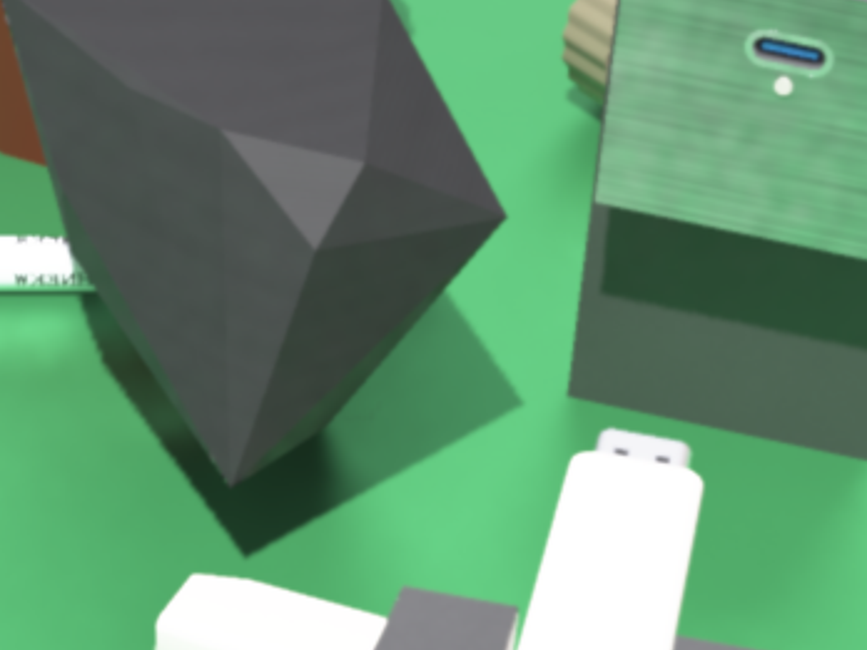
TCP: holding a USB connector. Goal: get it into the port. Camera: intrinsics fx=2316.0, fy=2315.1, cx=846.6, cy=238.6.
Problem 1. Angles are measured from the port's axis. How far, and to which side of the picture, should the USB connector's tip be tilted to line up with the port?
4° to the right

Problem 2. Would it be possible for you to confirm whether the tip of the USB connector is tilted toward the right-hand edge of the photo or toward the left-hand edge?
It is tilted toward the left-hand edge.

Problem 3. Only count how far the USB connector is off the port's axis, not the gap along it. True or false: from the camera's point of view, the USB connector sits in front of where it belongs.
False

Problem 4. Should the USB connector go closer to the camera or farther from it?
Closer

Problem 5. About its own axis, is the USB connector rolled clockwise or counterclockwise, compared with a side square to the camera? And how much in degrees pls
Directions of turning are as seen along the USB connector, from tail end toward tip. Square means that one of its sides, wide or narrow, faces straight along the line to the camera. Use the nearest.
Counterclockwise, 3°
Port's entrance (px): (789, 53)
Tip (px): (645, 445)
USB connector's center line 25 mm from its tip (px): (602, 626)
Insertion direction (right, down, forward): [0.13, -0.47, 0.87]
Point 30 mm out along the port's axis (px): (746, 166)
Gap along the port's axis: 80 mm
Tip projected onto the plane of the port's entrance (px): (784, 76)
